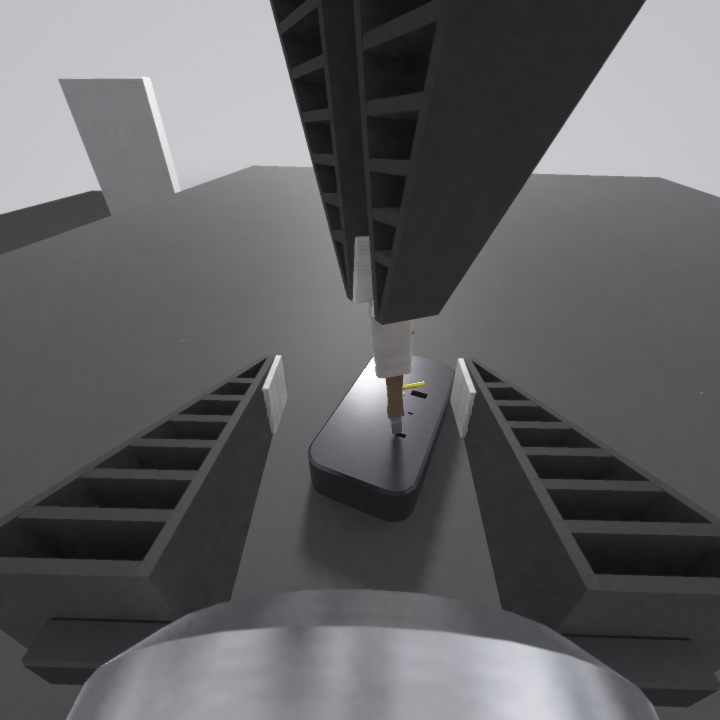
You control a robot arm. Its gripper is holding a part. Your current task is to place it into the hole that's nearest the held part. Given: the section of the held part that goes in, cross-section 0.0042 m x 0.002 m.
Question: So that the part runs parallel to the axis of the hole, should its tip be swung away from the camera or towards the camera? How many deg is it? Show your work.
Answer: If it were straight, the part would be seen about 42° from end-on
It's seen about 29° from end-on
Its back end leans 42 - 29 = 13° towards the camera, so its tip points away from the camera
So: 13 degrees towards

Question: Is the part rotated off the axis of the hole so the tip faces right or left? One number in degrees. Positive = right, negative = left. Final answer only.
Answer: 4

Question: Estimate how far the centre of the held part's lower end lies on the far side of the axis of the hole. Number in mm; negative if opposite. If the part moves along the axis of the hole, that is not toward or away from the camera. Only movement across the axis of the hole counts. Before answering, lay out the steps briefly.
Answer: Tip at (396, 433), hole at (400, 435)
Gap along the axis ≈ 0.4 mm
Pushed straight in, it lands at (396, 433)
Its miss has a component of 0.7 px away from the camera
Scale that way ≈ 1.77 px/mm
Offset = 0.7 / 1.77 = 0.4 mm
So: 0.4

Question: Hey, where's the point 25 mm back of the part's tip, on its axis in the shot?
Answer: (395, 400)

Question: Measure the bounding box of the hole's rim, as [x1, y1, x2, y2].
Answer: [394, 431, 406, 438]

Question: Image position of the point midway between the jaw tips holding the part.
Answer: (390, 305)

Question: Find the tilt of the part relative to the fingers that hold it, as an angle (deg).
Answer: 20

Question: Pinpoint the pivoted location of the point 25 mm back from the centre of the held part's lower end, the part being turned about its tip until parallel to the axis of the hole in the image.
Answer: (400, 388)
